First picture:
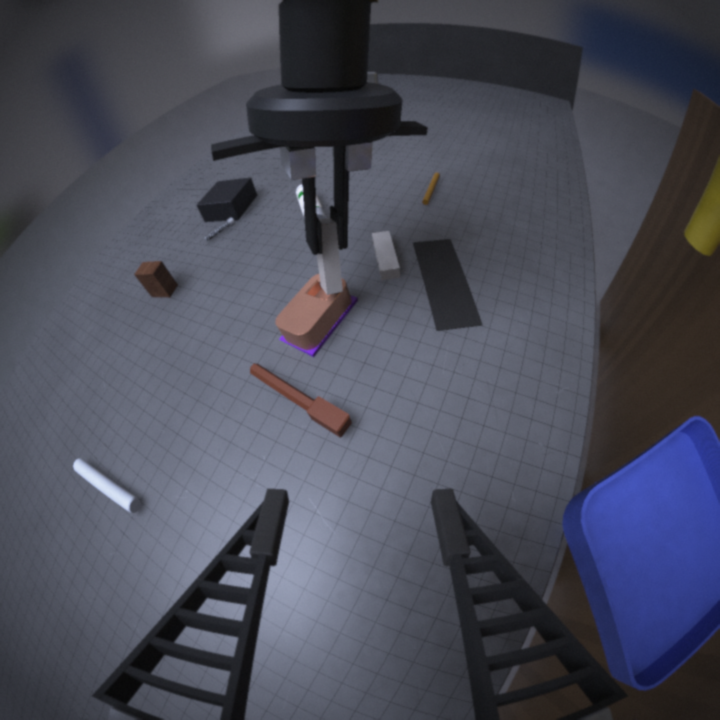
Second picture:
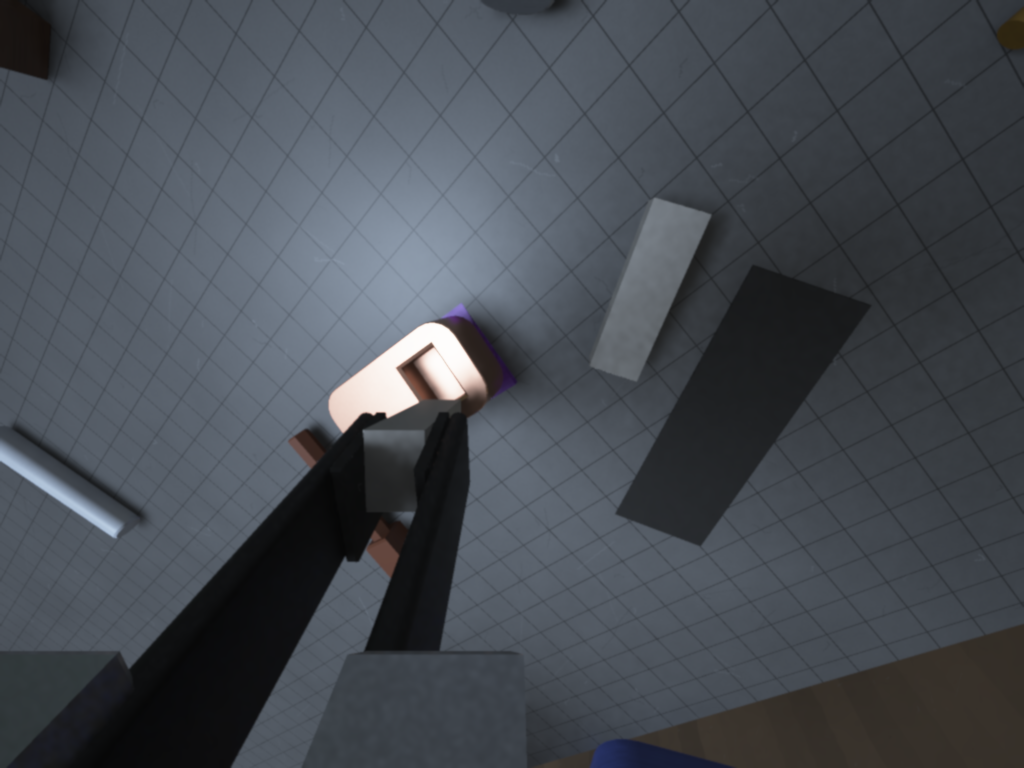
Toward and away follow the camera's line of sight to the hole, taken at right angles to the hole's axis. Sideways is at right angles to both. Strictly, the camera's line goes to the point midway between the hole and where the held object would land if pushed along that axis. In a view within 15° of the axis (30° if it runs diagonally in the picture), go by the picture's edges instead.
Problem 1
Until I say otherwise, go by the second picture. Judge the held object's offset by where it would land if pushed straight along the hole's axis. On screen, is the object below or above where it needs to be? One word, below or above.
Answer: below
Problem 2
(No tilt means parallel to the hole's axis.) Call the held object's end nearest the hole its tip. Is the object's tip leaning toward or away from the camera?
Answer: It's leaning away from the camera.
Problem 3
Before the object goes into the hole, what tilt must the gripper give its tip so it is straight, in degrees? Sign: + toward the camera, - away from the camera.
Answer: +18°
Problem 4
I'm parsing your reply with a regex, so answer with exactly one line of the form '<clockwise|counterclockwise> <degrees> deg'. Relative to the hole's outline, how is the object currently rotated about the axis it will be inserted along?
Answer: clockwise 33 deg
